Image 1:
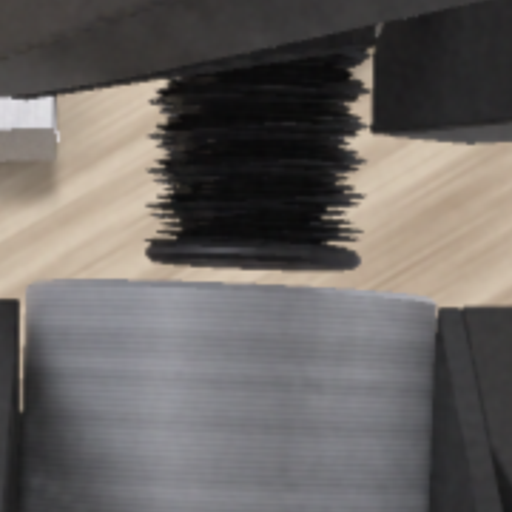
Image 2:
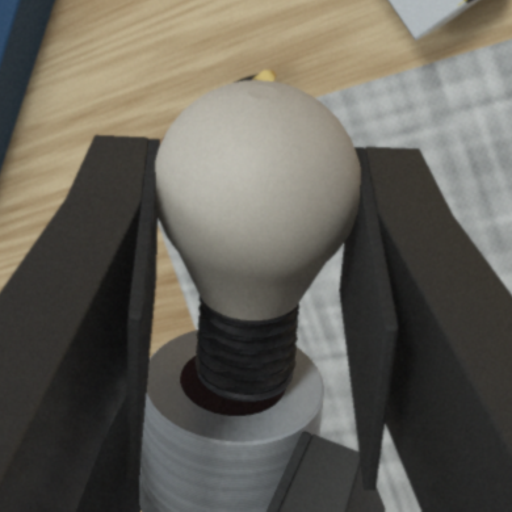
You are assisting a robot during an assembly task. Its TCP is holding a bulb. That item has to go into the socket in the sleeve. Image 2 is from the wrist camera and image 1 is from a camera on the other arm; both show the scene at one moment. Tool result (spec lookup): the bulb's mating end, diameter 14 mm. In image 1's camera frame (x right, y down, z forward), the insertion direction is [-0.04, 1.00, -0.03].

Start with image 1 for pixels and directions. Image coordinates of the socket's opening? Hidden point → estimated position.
(231, 290)
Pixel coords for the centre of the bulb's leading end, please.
(252, 265)
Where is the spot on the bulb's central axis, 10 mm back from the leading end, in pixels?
(258, 105)
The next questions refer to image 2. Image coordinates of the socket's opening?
(233, 380)
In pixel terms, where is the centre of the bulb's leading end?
(244, 371)
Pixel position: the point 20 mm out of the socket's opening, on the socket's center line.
(240, 261)
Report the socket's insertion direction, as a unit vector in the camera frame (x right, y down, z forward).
[-0.03, 0.88, 0.47]
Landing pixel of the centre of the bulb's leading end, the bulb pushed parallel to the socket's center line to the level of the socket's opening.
(244, 380)
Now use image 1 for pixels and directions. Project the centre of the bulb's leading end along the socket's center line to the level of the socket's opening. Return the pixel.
(251, 291)
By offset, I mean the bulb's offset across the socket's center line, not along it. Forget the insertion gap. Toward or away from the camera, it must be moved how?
Toward the camera
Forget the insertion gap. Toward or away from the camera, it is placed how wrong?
Too far away from the camera
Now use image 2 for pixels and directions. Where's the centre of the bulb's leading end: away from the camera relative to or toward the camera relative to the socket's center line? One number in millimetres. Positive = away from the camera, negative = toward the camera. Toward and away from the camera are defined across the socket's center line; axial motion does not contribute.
0.2
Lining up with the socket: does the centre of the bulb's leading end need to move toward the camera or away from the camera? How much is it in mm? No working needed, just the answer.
0.2 mm toward
